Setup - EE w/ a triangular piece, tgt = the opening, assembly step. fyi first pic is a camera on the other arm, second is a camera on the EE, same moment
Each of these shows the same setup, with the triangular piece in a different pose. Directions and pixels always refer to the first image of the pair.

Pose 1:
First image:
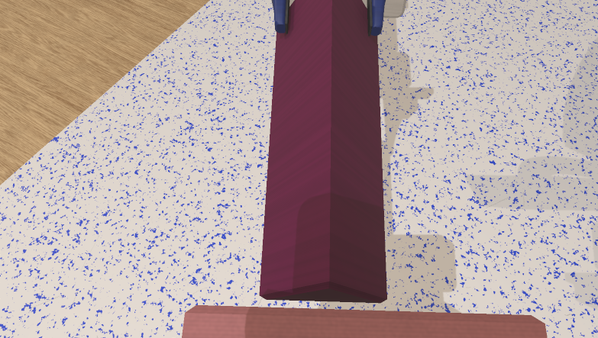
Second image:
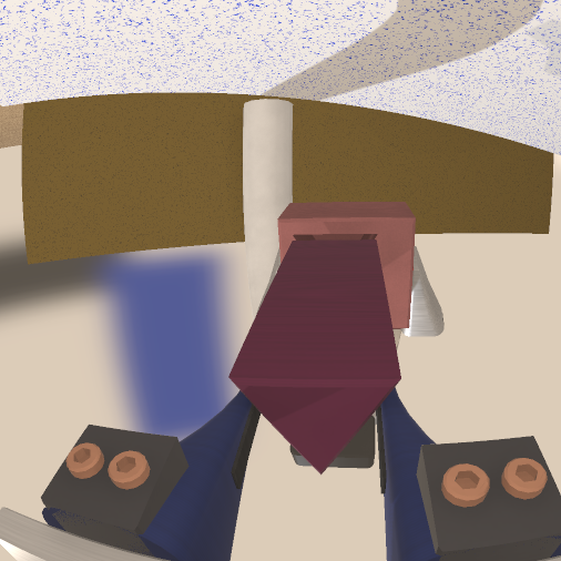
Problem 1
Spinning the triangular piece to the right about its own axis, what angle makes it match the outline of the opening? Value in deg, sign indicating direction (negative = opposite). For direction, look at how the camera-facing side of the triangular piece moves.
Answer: 0
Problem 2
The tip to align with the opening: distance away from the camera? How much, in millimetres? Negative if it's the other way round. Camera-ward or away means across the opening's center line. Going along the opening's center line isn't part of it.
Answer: 0.0
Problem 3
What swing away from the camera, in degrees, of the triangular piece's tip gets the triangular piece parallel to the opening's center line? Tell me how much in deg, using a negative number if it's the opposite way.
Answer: 0

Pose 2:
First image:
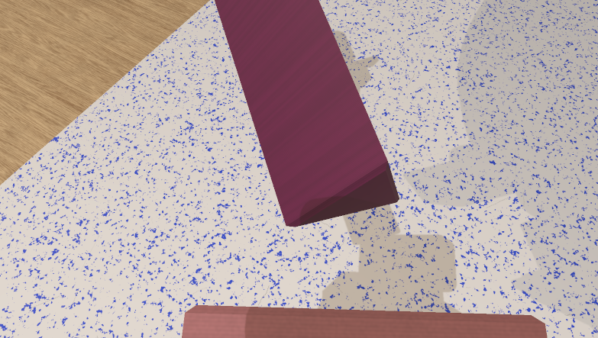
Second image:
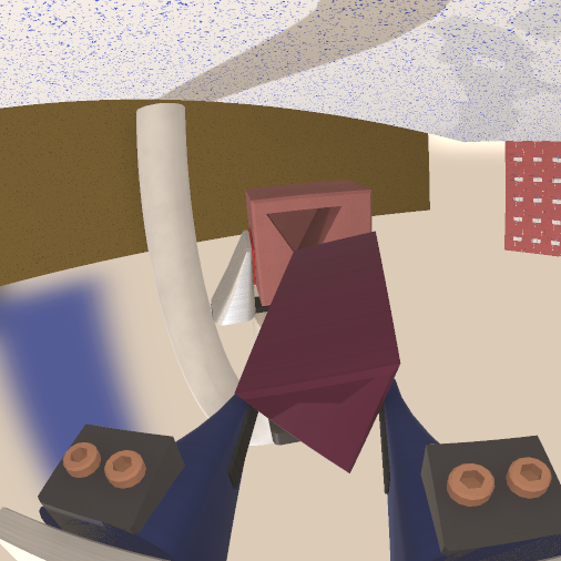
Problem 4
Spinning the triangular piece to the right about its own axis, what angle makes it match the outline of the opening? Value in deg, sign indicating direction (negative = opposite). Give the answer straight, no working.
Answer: -13
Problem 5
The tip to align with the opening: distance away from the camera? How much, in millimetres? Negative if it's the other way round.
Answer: +6.1
